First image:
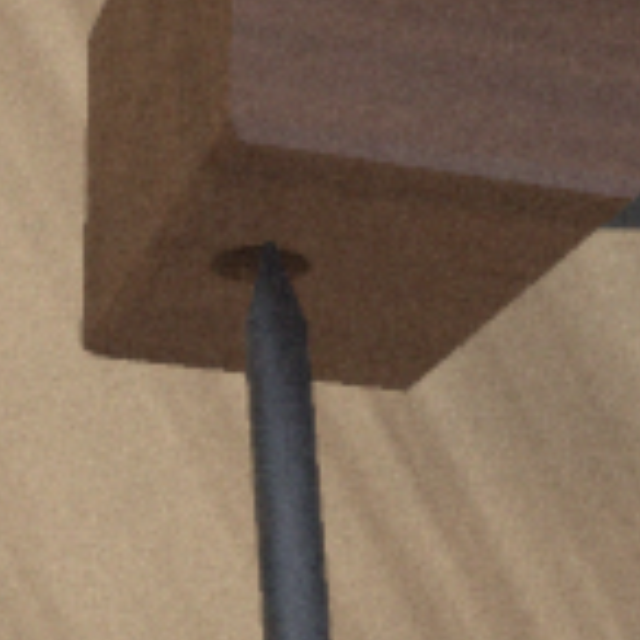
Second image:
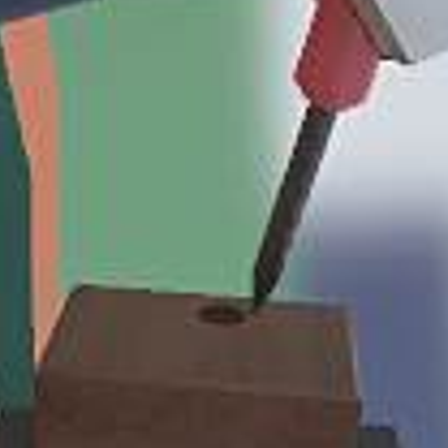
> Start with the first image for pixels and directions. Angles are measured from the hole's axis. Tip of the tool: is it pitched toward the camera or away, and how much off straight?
Away, 12°
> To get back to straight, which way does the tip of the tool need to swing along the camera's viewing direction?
Toward the camera
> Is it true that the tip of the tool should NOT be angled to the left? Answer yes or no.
yes
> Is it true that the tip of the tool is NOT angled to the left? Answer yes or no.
no
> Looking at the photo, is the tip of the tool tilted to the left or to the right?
To the left.
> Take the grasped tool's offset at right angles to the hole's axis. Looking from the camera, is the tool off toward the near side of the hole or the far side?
Near side
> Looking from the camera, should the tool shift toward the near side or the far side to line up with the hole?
Far side
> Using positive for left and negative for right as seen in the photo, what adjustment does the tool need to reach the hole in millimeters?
+1 mm
